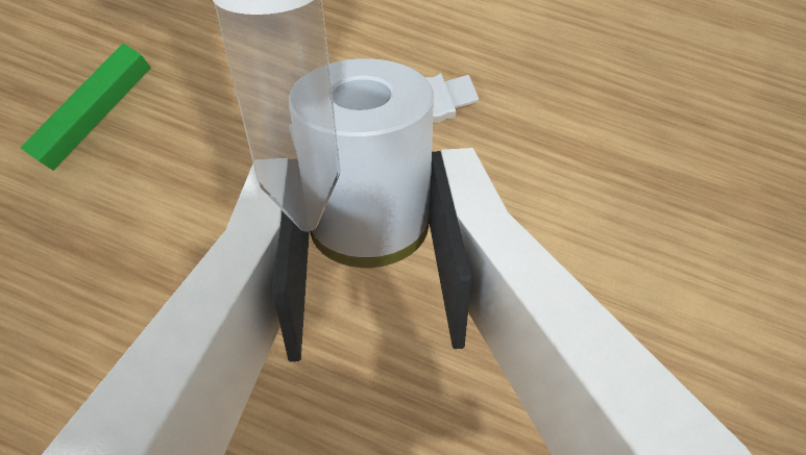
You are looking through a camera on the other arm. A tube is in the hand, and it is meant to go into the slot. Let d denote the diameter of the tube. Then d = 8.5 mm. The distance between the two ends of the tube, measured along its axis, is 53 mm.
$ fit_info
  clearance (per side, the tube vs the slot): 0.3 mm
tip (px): (308, 224)
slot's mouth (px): (361, 92)
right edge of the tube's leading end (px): (317, 223)
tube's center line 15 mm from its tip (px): (288, 113)
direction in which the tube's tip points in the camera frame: [0.00, 0.73, 0.68]
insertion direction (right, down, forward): [0.00, 0.74, 0.67]
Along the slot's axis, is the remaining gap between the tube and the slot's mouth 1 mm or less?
yes
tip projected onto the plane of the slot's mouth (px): (308, 225)
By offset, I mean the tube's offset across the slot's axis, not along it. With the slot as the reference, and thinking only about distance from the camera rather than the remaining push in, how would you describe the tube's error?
Closer to the camera than the target
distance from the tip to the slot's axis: 29.2 mm
